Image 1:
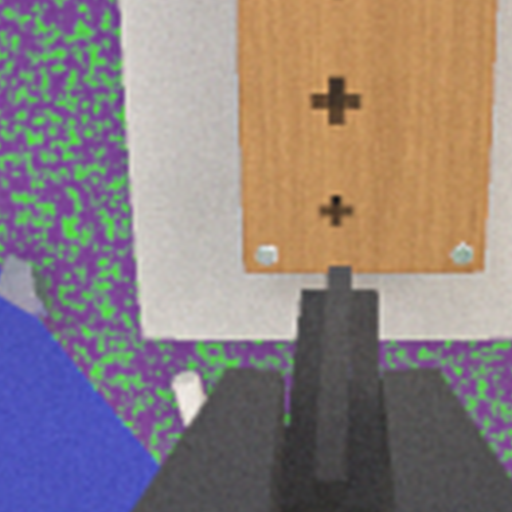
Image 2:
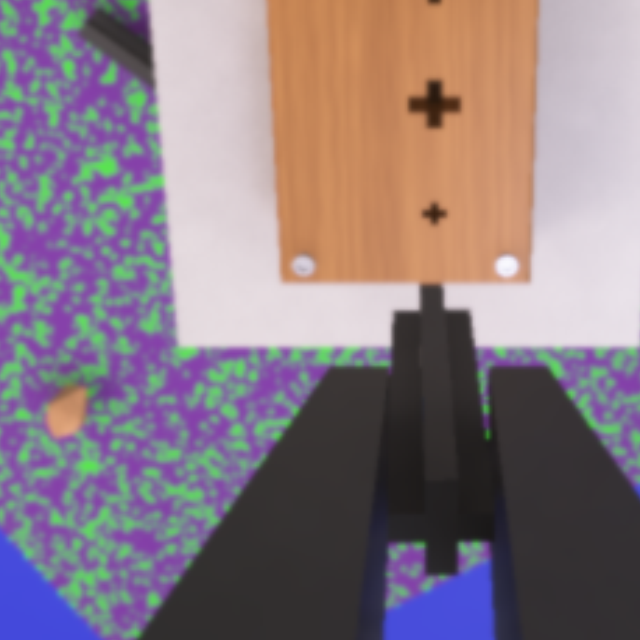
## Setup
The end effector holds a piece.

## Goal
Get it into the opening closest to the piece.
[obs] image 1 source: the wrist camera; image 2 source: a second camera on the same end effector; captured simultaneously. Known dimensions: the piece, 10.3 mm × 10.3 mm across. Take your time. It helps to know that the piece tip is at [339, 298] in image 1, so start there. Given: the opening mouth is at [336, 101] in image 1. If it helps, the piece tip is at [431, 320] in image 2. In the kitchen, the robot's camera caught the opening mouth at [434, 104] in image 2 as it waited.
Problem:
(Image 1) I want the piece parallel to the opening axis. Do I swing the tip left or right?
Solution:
Left
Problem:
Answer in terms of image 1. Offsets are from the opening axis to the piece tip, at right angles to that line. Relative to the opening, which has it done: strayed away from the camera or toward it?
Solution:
away
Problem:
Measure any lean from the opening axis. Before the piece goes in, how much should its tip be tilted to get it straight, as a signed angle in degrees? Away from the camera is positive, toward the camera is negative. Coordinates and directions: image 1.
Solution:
+5°
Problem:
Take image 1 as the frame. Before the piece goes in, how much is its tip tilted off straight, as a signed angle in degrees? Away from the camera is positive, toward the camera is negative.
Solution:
-5°
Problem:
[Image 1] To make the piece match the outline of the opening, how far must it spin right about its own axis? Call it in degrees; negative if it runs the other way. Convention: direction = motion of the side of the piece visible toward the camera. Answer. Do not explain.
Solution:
0
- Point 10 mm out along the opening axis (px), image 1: [336, 115]
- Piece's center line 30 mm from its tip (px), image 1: [333, 444]
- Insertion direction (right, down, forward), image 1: [0.00, -0.27, 0.96]
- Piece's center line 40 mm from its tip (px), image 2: [441, 518]
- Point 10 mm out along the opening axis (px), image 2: [434, 122]
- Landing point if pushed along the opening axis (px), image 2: [434, 92]
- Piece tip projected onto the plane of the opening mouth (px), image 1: [336, 112]
